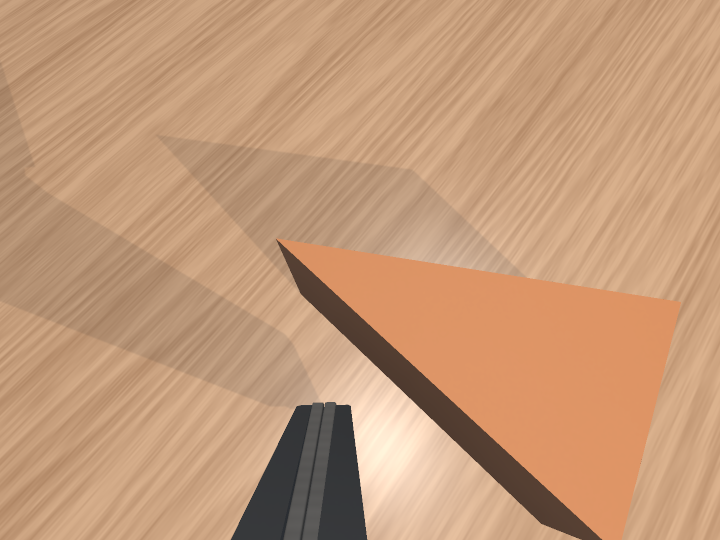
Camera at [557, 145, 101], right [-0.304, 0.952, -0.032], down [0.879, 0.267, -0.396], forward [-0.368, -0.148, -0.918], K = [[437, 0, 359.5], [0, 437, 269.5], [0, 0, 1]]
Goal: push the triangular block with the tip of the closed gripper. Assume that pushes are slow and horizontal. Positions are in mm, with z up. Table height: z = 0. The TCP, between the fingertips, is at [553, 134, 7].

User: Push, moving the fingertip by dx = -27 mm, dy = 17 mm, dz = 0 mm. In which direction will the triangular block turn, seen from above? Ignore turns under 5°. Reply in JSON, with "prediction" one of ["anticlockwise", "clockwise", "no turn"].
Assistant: {"prediction": "clockwise"}
